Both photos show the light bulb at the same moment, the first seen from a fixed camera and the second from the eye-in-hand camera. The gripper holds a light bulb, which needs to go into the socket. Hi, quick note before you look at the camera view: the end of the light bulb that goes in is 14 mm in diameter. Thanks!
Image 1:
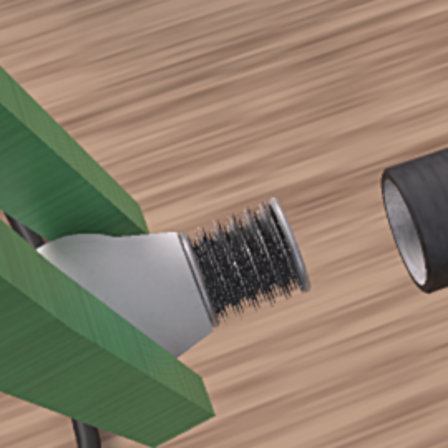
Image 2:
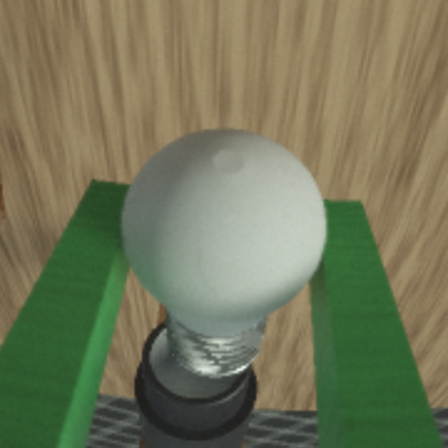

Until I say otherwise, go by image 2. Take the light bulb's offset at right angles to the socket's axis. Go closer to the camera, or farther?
Farther.
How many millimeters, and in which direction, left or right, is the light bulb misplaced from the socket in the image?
2.5 mm, right
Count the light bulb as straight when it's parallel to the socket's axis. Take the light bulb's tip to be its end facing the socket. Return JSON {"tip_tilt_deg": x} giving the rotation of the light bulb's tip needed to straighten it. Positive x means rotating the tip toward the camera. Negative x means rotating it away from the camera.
{"tip_tilt_deg": -4}
